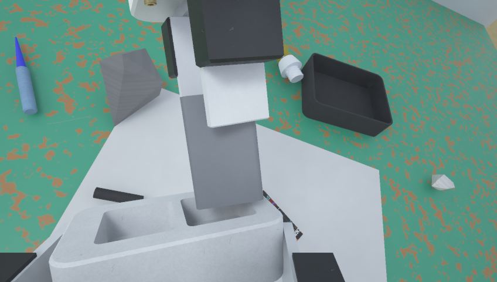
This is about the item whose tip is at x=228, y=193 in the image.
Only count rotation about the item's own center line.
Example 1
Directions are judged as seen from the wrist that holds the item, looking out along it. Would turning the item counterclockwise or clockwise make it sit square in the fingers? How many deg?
Counterclockwise, 19°

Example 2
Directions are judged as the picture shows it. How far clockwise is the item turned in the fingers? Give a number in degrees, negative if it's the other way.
19

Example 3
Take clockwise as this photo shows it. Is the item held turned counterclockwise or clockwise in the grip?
Clockwise

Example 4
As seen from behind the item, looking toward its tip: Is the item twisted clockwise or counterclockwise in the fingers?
Clockwise
